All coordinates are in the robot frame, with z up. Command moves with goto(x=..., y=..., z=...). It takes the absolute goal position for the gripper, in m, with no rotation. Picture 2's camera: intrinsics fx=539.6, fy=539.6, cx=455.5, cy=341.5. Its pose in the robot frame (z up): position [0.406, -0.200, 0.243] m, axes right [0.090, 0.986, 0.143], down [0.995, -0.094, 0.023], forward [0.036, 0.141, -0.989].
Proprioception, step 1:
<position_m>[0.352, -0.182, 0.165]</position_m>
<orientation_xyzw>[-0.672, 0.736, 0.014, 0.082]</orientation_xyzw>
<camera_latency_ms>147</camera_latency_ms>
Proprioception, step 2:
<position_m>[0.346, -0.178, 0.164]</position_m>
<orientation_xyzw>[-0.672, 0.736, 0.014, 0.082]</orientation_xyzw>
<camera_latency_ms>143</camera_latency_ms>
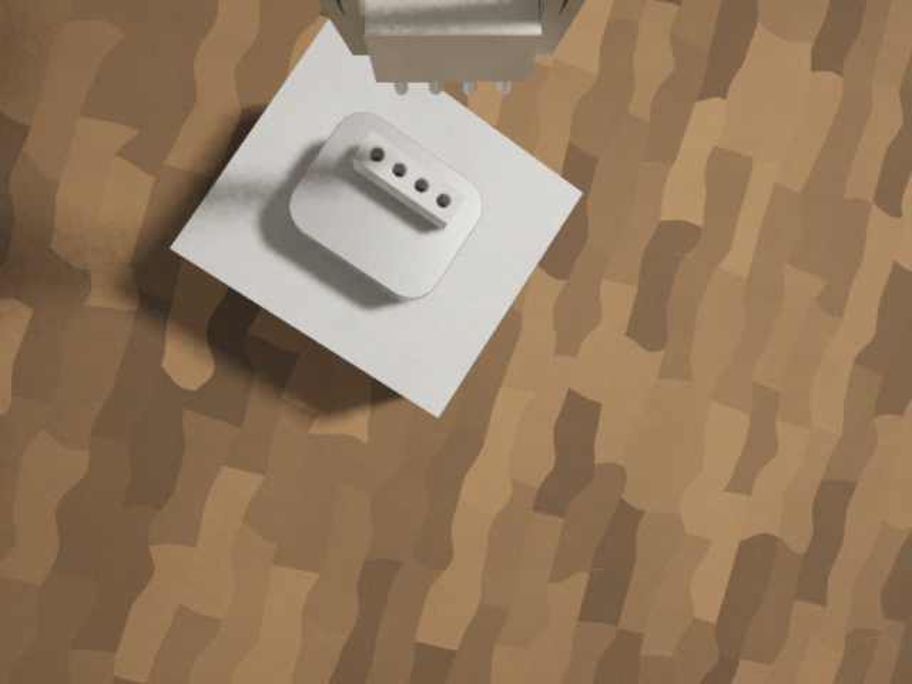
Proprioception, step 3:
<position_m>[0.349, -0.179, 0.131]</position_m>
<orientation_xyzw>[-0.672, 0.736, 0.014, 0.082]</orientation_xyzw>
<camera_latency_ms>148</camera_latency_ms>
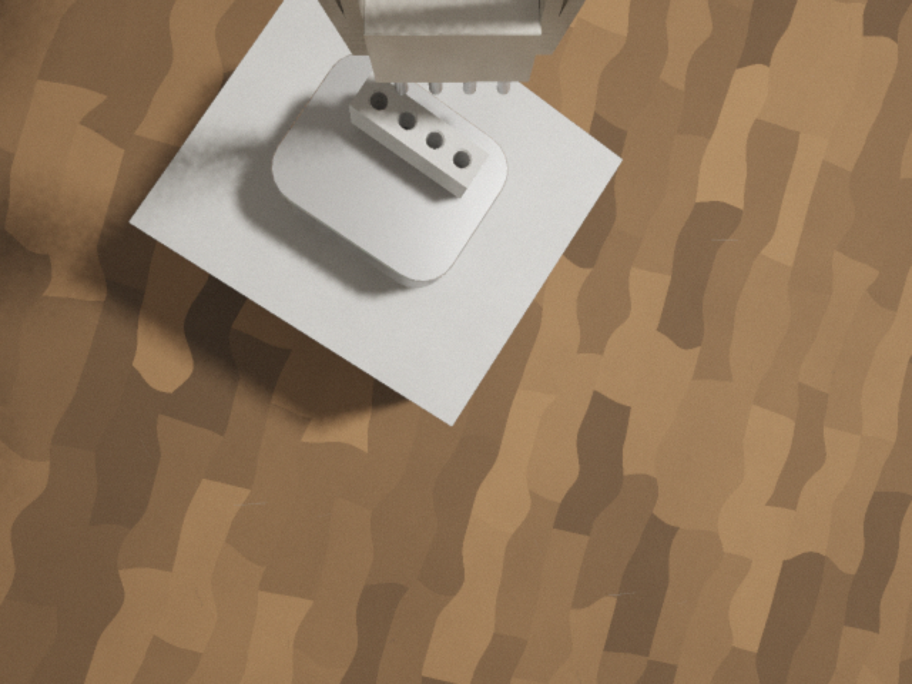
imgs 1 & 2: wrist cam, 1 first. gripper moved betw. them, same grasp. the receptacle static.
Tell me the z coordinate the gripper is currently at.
0.131 m
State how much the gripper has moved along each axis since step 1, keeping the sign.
[-0.003, 0.003, -0.034]
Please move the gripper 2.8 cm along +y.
goto(x=0.349, y=-0.151, z=0.131)
